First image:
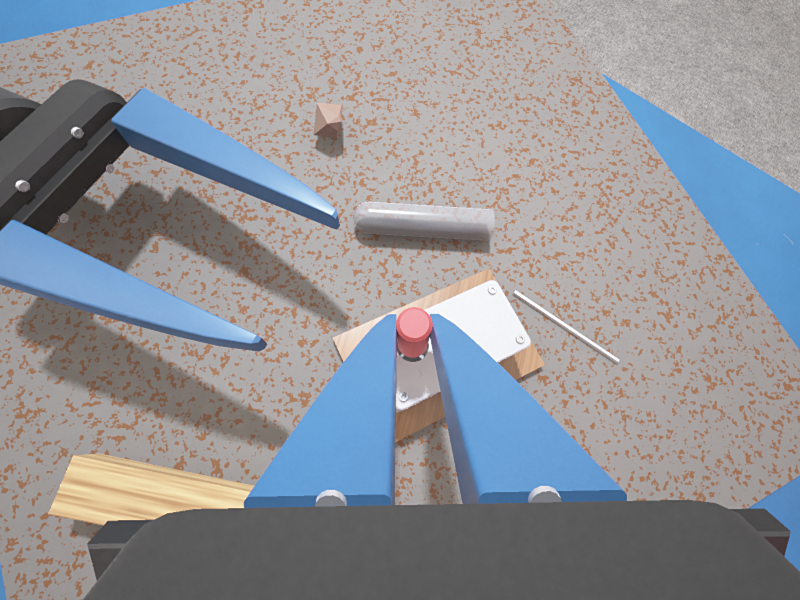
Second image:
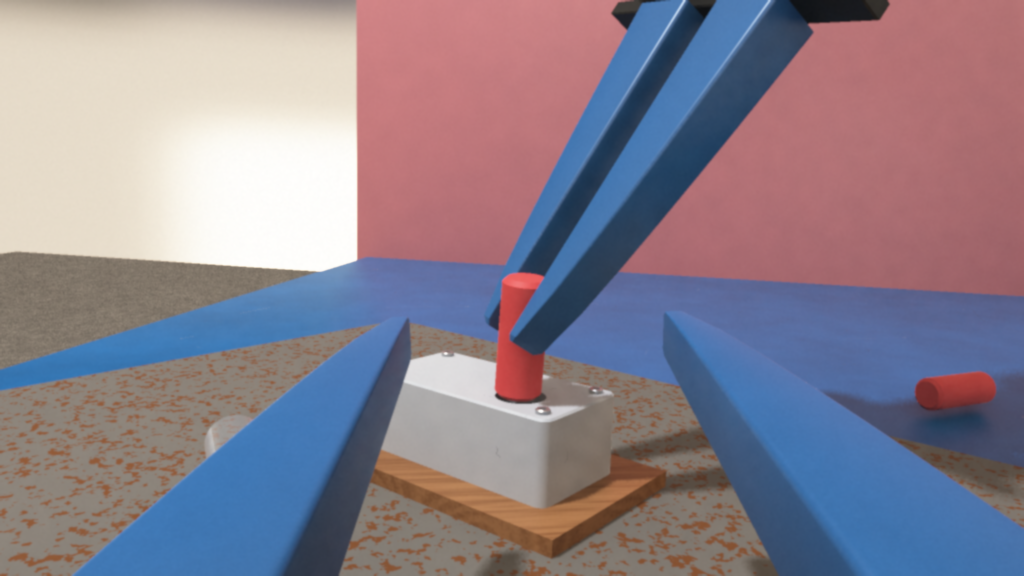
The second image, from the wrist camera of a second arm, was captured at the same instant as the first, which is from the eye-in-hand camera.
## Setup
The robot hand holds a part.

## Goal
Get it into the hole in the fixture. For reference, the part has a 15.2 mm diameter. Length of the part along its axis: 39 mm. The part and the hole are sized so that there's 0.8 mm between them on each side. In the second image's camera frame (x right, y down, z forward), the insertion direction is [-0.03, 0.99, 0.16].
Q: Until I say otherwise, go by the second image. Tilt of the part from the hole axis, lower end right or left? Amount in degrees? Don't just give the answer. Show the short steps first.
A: Lower end at (517, 394)
30 mm back along its center line: (524, 305)
If it were straight, that would be at (520, 303)
The difference has a component of 4.0 px right
At about 3.17 px/mm, that's 4.0 / 3.17 = 1.3 mm
Its tail end leans asin(1.3 / 30) = 2° that way, so its lower end points left
So: left, 2°

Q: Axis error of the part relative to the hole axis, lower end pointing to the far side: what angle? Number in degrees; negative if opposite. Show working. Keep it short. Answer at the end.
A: Lower end at (517, 394)
30 mm back along its center line: (524, 305)
If it were straight, that would be at (520, 303)
The difference has a component of 1.5 px to the near side
At about 0.58 px/mm, that's 1.5 / 0.58 = 2.6 mm
Its tail end leans asin(2.6 / 30) = 5° that way, so its lower end points to the far side
So: 5

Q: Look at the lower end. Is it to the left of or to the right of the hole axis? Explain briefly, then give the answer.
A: Lower end at (517, 394), hole at (520, 396)
Gap along the axis ≈ 0.7 mm
Pushed straight in, it lands at (517, 396)
Its miss has a component of 2.9 px left
Scale that way ≈ 3.09 px/mm
Offset = 2.9 / 3.09 = 0.9 mm
So: left

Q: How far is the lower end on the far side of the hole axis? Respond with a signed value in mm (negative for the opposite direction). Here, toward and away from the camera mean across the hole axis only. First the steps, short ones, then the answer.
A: The second image: lower end at (517, 394), hole at (520, 396)
The first image: lower end at (412, 343), hole at (412, 345)
Let g be the gap along the axis, d the offset away from the second image's camera, and s the offset to the right in the second image
s ≈ -0.9 mm
In the second image it looks 0.6 mm out along the axis: 0.95 g + 0.3 d = 0.6
In the first image it looks -0.5 mm across the axis (right is positive): 1.0 d + 0.05 s = -0.5
Solving: g = 0.8 mm, d = -0.5 mm
So: -0.5
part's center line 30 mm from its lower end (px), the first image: (413, 328)
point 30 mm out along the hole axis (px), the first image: (420, 331)
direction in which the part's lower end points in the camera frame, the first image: [0.01, 0.31, 0.95]
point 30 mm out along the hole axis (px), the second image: (523, 305)
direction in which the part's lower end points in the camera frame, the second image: [-0.07, 0.97, 0.25]
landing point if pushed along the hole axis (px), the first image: (412, 343)
